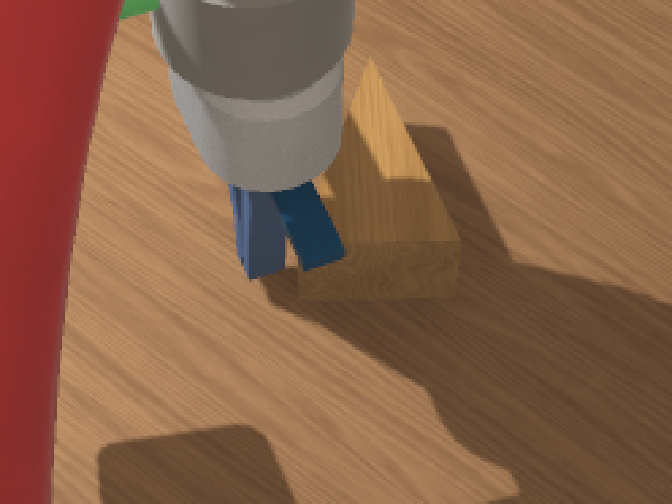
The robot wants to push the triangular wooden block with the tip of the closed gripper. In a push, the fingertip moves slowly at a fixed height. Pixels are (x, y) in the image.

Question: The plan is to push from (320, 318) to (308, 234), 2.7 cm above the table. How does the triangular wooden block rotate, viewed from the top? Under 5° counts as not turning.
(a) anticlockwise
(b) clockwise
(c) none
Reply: b
